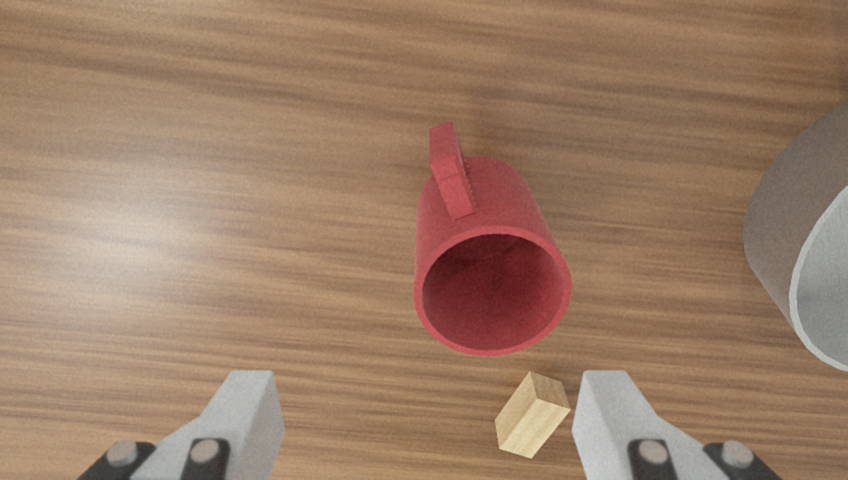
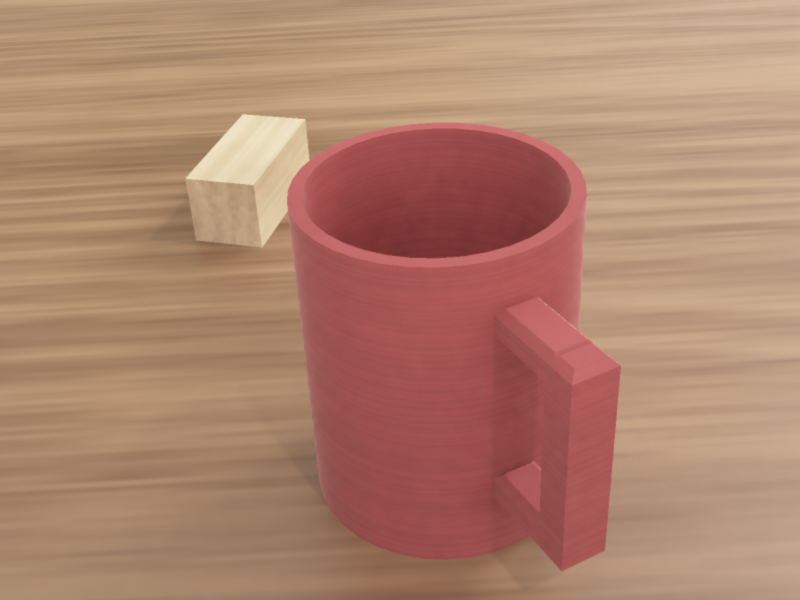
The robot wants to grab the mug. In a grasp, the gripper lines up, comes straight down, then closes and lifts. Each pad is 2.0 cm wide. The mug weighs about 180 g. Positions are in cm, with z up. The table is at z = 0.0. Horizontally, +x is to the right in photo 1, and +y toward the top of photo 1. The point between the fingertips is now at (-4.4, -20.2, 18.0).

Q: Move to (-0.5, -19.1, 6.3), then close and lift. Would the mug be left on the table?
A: Yes

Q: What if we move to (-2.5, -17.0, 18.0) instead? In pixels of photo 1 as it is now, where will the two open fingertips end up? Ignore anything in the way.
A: (349, 289) and (695, 289)

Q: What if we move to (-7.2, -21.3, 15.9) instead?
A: (208, 371) and (454, 372)

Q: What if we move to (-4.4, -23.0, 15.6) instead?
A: (313, 408) and (542, 408)

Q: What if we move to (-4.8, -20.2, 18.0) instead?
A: (264, 402) and (562, 402)

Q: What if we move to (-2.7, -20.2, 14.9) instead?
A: (365, 321) and (607, 321)

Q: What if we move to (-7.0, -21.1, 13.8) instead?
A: (237, 319) and (455, 319)

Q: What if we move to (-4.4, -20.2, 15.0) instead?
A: (307, 323) and (549, 323)

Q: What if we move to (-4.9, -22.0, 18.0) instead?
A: (270, 454) and (547, 454)
